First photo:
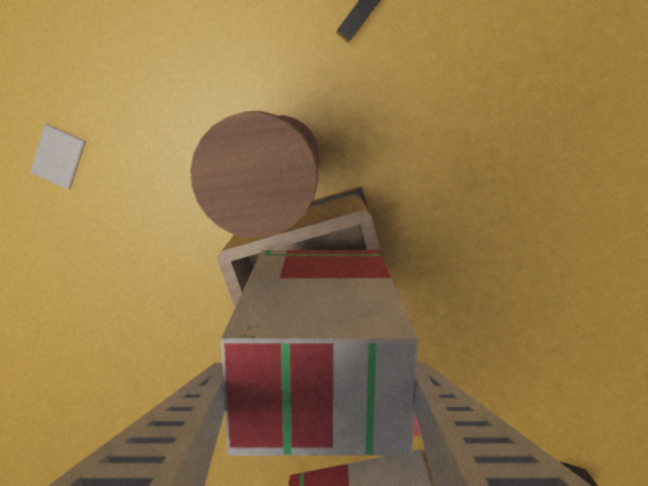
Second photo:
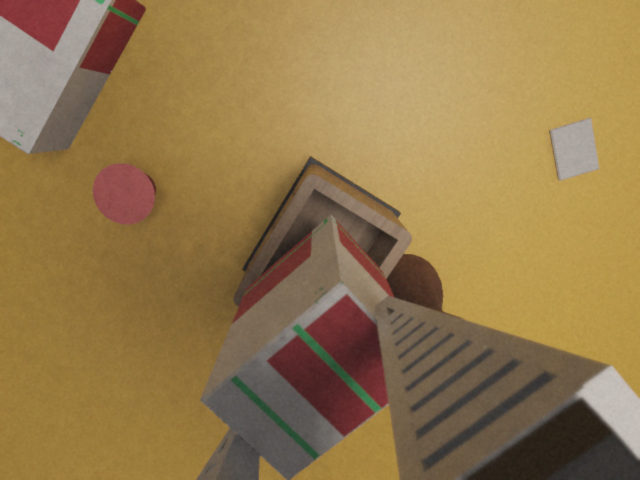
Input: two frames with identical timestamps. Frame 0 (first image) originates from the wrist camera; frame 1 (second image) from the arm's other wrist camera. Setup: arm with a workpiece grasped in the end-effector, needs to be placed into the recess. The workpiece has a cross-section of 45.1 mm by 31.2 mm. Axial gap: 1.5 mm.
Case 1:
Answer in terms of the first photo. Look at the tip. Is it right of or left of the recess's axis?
right

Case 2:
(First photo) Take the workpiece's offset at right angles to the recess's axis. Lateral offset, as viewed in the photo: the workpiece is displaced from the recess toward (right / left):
Right
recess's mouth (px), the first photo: [309, 288]
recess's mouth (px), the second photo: [321, 269]
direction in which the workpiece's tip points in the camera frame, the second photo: [0.00, -0.24, 0.97]
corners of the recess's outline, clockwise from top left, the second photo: [314, 188], [398, 240], [327, 344], [246, 298]
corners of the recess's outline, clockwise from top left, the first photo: [230, 261], [360, 223], [385, 314], [261, 347]

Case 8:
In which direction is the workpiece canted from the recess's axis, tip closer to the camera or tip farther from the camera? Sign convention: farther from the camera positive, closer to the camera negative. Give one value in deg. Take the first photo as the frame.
0

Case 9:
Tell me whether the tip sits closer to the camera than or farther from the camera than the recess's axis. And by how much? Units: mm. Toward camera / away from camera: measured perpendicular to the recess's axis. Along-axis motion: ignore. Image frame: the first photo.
closer, 1 mm

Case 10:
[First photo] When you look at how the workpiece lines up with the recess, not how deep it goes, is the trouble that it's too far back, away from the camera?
No
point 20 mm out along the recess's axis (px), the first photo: [307, 307]
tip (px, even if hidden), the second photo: [314, 279]
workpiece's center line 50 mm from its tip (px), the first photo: [320, 347]

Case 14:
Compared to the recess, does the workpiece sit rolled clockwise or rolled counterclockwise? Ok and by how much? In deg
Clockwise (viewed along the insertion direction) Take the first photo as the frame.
clockwise, 16°

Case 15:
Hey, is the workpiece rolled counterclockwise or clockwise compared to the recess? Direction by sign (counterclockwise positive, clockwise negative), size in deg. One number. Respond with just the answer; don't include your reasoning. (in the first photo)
-16
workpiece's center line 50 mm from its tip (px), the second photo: [313, 337]
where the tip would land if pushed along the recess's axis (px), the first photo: [320, 285]
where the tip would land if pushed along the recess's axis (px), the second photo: [314, 278]
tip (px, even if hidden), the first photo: [320, 287]
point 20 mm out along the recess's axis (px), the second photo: [321, 287]

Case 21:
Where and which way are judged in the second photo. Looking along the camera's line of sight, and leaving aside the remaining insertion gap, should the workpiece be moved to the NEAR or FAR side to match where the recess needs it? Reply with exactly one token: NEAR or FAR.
NEAR
